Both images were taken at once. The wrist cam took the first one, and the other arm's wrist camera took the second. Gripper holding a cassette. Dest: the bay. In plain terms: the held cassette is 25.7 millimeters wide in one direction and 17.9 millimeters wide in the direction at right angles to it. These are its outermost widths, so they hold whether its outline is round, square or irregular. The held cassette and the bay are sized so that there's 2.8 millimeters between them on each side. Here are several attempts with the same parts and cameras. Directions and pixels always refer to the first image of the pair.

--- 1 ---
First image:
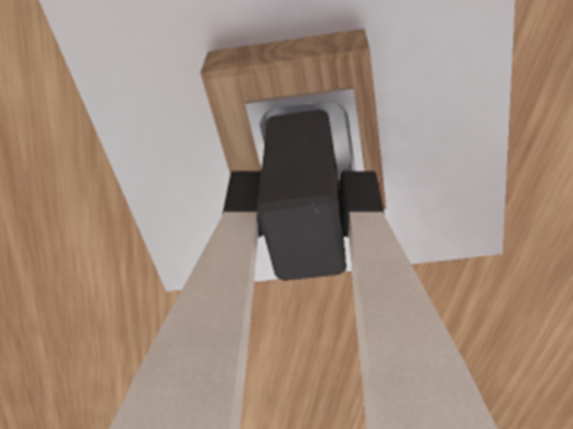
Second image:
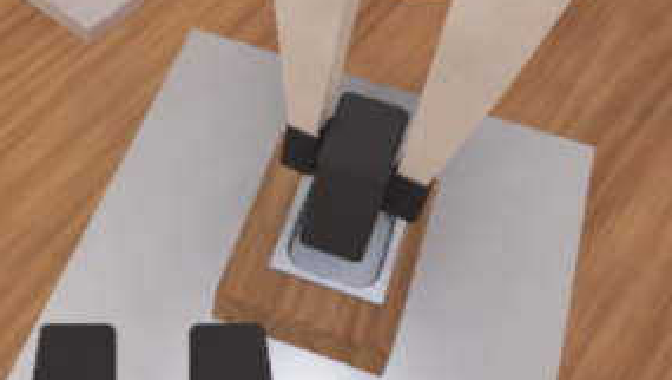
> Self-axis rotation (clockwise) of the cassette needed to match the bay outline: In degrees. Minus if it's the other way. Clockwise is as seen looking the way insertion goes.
0

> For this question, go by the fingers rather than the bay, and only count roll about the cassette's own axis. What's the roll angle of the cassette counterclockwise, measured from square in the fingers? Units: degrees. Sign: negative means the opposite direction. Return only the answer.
9

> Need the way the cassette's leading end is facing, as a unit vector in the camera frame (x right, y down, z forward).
[0.00, -0.49, 0.87]

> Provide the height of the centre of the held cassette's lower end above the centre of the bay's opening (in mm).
0.2 mm

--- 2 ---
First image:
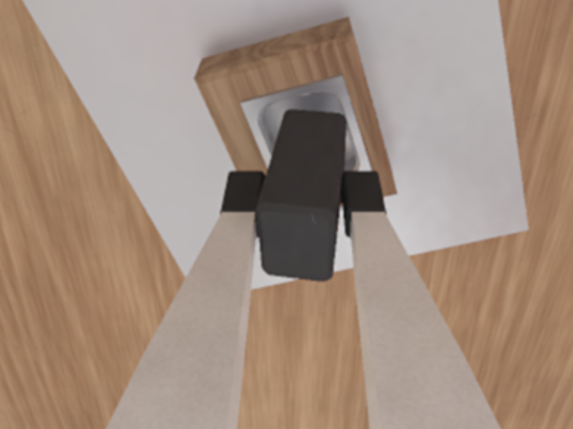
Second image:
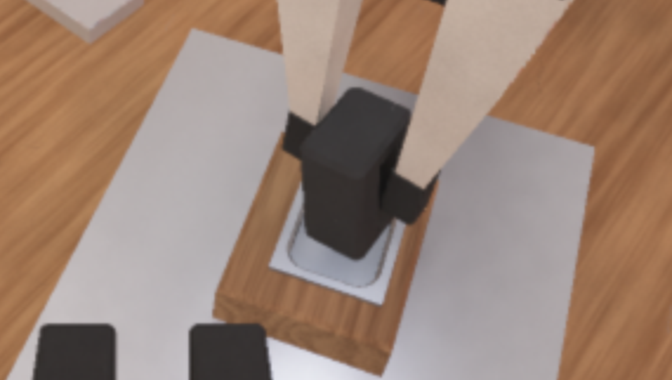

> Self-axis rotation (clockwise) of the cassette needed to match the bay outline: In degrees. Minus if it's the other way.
-17

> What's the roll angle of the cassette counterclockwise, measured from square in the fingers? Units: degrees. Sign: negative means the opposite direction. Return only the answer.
0

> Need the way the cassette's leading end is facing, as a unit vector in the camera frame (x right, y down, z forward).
[0.14, -0.55, 0.82]

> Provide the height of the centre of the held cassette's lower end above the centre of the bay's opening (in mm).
3.8 mm

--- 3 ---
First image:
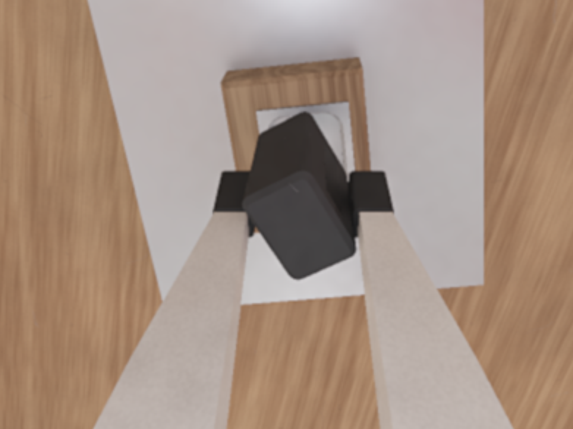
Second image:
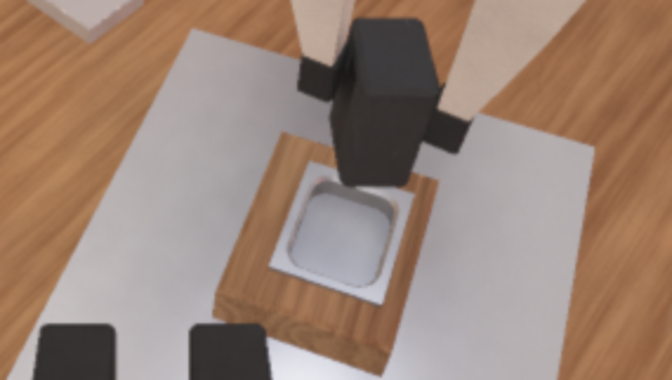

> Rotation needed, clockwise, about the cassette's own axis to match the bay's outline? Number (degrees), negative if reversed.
23

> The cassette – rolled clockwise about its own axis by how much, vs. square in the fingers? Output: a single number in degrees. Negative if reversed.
-29

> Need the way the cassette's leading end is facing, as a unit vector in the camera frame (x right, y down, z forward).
[0.02, -0.32, 0.95]

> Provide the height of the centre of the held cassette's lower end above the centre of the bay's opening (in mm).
20.2 mm

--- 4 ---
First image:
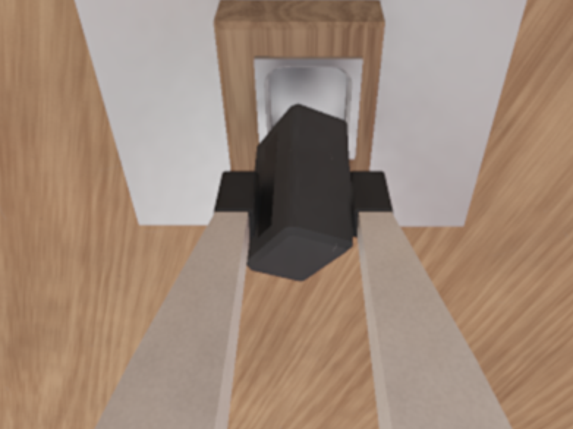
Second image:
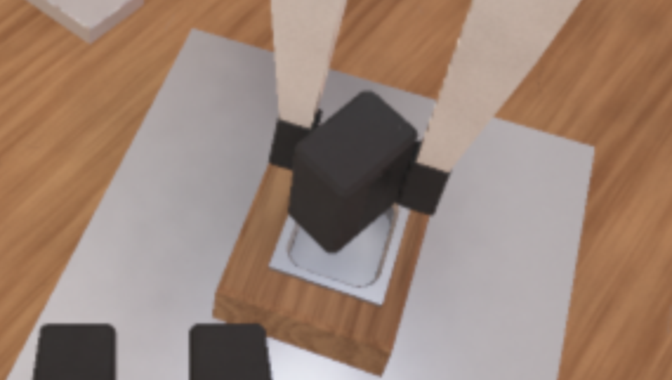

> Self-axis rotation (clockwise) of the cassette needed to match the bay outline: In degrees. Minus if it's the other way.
-29

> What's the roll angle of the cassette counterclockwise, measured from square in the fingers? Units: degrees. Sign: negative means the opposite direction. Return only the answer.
-29

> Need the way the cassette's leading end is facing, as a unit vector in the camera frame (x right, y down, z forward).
[0.02, -0.74, 0.67]

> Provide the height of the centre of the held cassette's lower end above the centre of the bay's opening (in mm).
9.4 mm

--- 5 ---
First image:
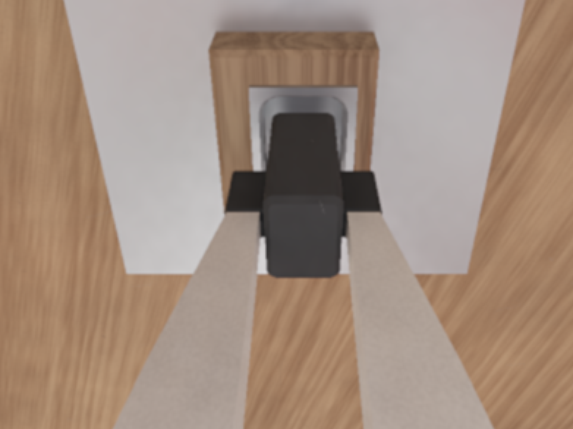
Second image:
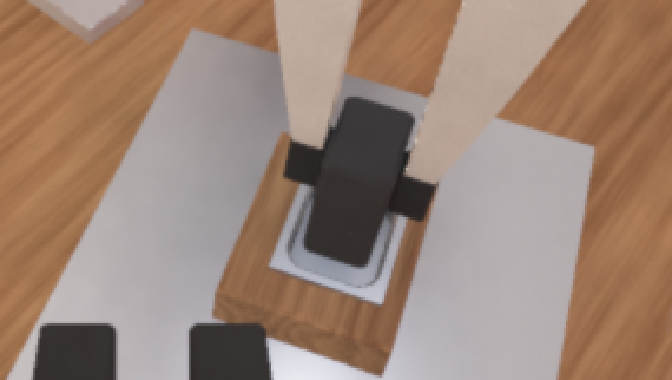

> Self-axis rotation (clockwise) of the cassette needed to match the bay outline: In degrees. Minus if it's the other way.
0

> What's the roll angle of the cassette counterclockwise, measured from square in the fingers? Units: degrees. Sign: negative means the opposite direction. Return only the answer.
0

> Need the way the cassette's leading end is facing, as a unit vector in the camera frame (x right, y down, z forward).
[0.00, -0.47, 0.88]

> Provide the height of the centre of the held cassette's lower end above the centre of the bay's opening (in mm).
1.6 mm
